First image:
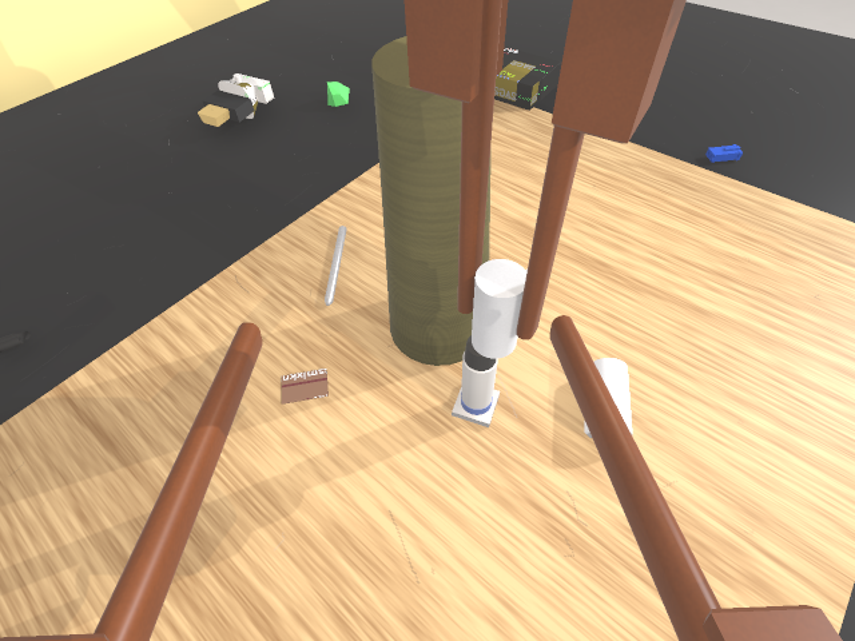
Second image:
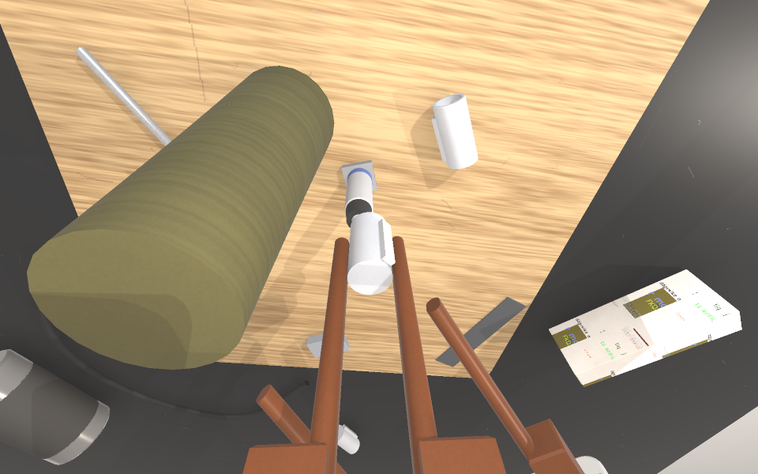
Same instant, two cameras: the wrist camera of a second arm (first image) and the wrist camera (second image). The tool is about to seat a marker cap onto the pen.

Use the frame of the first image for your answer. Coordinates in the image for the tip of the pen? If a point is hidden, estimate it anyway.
(482, 335)

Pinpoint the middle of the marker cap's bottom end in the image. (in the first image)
(493, 340)

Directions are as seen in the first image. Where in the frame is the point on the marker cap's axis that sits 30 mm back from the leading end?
(500, 288)

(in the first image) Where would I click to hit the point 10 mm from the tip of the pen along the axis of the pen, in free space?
(483, 319)

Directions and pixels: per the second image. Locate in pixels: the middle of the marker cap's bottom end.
(369, 227)

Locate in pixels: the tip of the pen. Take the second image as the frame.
(358, 227)

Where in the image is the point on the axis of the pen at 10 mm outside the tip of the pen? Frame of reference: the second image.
(358, 239)

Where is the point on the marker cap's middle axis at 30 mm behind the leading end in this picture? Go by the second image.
(369, 269)

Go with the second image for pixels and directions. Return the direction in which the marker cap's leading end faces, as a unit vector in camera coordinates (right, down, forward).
[-0.04, -0.56, 0.83]

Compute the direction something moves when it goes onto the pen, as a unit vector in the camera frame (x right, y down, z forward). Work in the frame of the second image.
[-0.04, -0.56, 0.83]

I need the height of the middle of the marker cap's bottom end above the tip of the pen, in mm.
0.2 mm

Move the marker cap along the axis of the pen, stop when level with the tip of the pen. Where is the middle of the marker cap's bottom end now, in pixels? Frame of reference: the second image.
(369, 227)

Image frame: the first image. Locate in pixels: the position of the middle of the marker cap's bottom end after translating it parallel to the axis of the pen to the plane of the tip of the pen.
(493, 340)
